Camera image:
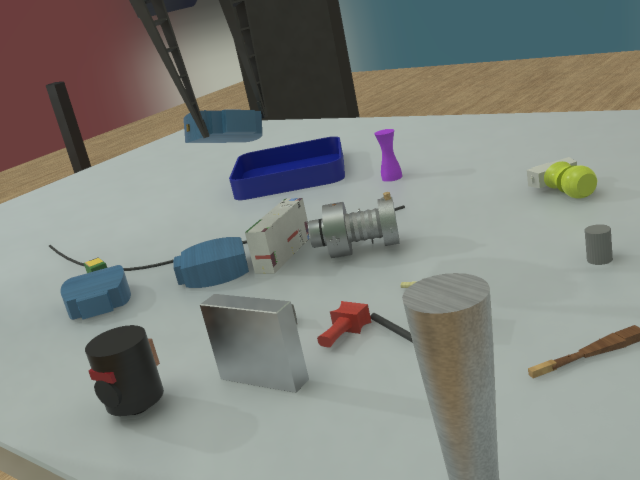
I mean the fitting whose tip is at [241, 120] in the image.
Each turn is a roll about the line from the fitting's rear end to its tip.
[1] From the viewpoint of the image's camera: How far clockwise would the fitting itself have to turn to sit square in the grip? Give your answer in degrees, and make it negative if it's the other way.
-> -16.9
